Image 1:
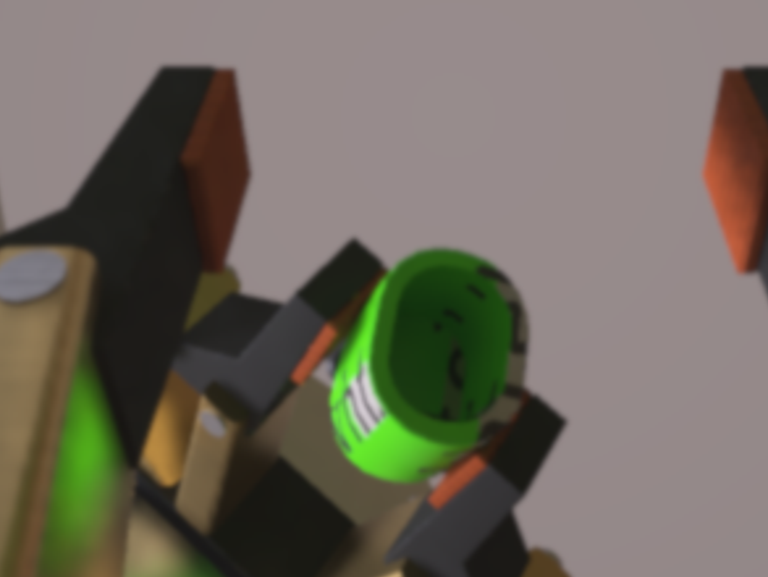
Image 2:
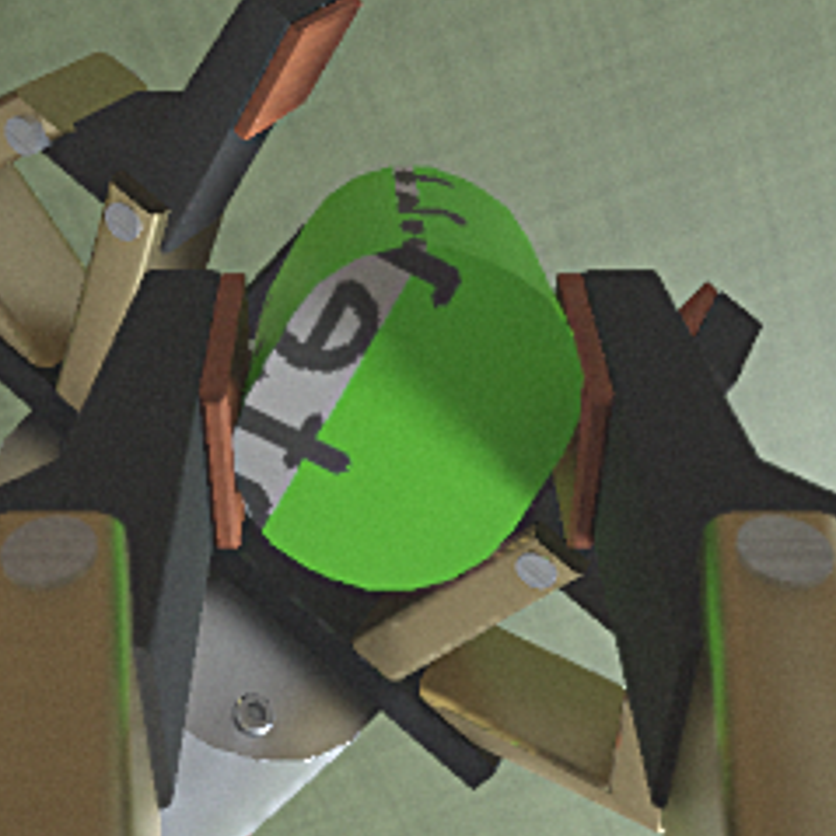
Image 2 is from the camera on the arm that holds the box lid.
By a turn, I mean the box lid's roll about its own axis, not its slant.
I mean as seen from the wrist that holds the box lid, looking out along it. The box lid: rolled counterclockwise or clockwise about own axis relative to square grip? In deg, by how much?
clockwise, 29°
